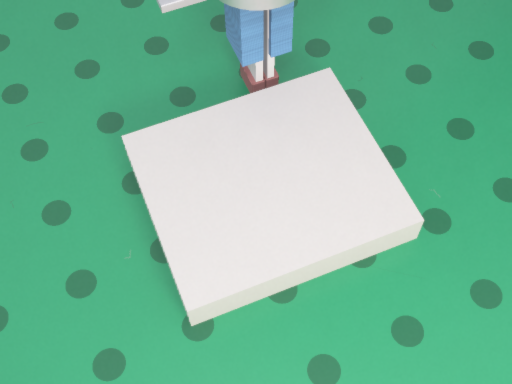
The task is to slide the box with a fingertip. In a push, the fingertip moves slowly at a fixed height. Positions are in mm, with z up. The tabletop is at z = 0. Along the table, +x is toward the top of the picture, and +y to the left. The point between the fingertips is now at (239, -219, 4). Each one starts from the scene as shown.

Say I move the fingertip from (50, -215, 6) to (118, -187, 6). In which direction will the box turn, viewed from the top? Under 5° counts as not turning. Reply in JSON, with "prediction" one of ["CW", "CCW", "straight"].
{"prediction": "CW"}

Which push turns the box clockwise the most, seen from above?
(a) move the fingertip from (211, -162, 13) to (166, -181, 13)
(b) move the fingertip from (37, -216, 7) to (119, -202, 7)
(b)

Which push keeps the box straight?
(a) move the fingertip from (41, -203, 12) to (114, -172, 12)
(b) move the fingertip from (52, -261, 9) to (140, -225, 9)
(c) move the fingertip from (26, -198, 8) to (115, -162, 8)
(b)

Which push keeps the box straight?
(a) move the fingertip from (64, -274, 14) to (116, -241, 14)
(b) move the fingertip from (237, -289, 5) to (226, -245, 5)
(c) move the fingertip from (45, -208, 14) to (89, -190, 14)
(a)

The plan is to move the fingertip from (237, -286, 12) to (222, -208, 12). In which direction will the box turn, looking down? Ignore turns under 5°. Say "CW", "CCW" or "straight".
CCW

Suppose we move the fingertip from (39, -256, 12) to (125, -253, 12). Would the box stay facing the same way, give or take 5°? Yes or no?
No
